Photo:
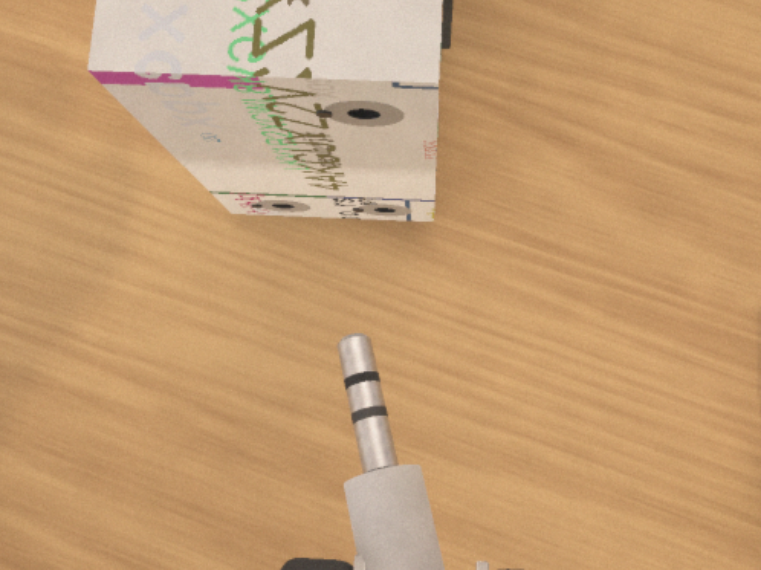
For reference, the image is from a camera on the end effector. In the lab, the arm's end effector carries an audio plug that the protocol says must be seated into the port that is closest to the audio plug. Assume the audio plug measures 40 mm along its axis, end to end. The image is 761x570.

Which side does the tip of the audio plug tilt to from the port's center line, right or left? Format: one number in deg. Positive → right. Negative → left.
-15

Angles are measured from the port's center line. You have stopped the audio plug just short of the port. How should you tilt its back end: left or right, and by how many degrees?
Left, 15°

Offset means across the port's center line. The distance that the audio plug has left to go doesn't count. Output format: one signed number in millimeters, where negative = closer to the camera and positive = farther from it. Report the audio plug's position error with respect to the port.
-12.8

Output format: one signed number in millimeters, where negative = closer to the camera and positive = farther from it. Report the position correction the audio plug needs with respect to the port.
12.8

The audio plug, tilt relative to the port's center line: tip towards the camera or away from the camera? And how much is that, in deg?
15 deg away

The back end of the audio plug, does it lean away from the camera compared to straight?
No

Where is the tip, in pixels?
(352, 337)

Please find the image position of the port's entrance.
(364, 113)

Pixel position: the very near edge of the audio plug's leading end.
(352, 333)

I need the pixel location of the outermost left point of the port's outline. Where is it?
(347, 112)

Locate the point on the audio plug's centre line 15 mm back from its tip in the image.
(384, 486)

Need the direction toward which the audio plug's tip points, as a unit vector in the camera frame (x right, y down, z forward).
[-0.22, -0.87, 0.43]

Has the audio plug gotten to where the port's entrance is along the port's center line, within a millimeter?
no

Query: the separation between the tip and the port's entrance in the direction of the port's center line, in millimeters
28.0

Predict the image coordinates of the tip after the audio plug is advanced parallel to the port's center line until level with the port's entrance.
(368, 77)

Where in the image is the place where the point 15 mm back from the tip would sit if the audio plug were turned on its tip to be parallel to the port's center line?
(343, 491)

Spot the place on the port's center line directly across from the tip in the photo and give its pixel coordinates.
(350, 345)

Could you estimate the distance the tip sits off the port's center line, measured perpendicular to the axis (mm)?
12.8

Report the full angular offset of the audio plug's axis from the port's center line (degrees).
21
